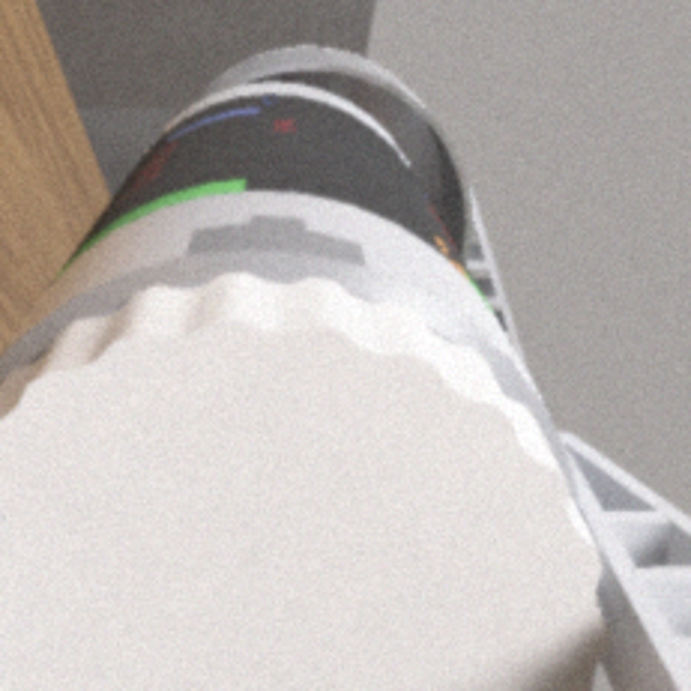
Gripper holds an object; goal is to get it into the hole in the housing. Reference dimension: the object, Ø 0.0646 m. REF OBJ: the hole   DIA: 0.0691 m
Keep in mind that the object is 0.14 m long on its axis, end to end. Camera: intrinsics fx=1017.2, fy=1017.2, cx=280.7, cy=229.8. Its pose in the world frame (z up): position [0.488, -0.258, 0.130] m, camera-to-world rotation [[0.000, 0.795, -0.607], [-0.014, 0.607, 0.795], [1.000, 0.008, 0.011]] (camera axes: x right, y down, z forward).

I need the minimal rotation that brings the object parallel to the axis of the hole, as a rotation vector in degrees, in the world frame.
[0, 0, 0]
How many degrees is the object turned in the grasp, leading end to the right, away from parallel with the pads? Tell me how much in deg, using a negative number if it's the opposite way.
0
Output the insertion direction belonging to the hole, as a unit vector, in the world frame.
[-0.79, 0.61, 0.01]
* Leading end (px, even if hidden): [273, 228]
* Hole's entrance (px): [309, 227]
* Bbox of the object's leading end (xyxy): [136, 91, 410, 356]
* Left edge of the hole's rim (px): [153, 229]
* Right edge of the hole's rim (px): [465, 225]
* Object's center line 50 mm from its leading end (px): [269, 305]
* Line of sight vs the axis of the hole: 15 degrees
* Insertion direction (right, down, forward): [0.01, -0.26, 0.96]
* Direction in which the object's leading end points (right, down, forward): [0.01, -0.26, 0.96]
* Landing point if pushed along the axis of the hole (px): [273, 227]
